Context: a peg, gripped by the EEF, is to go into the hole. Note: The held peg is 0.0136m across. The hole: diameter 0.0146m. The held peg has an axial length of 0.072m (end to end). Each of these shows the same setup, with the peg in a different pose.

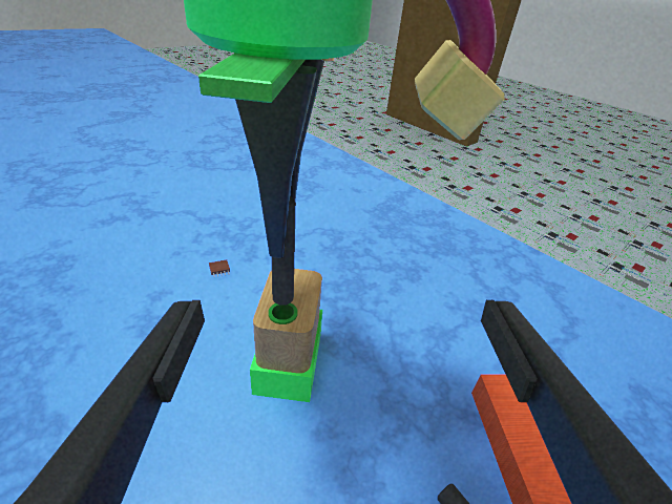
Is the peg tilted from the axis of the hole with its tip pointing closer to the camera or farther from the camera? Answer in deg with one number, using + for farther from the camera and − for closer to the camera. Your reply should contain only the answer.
0
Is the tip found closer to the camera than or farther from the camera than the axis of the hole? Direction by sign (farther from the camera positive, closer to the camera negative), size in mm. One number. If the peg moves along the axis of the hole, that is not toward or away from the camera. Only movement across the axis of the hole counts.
0

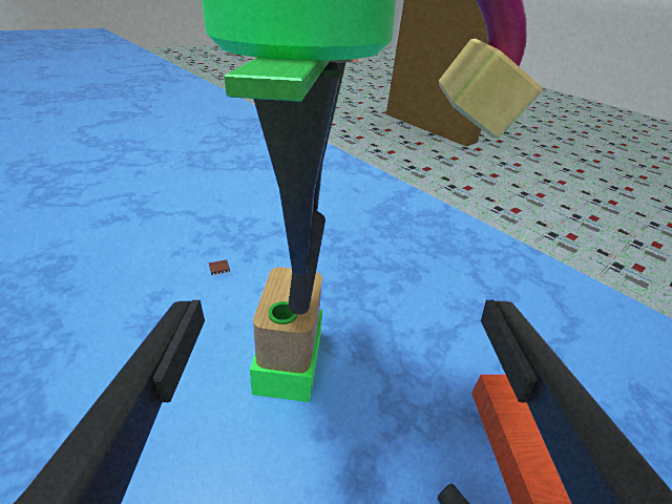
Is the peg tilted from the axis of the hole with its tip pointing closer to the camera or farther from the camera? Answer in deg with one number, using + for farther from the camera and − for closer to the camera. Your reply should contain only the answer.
+6
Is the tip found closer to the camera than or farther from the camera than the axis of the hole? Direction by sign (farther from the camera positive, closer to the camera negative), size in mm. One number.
-8
